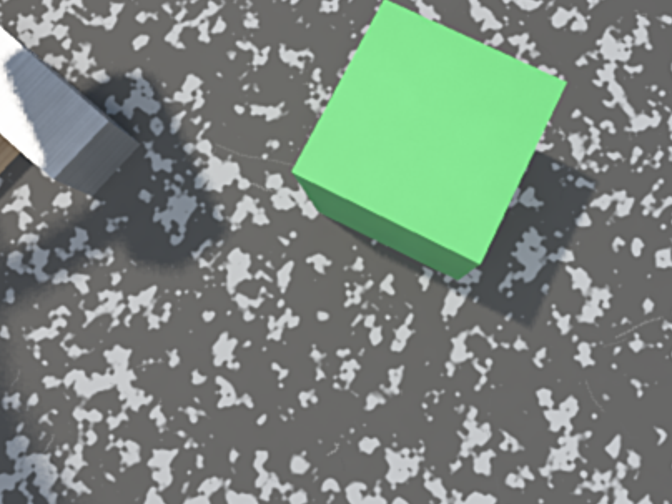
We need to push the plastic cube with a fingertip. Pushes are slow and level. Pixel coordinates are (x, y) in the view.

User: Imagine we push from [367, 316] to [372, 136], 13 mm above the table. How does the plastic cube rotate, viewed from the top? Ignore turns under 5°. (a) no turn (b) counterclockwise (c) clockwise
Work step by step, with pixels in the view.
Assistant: In the view, it goes mostly up.
The center of mass is at [425, 155]. Projected to the push's height, it's at [423, 167].
The push's line passes left of the center of mass.
Pushing up, left of the center of mass, turns it clockwise.
Answer: c
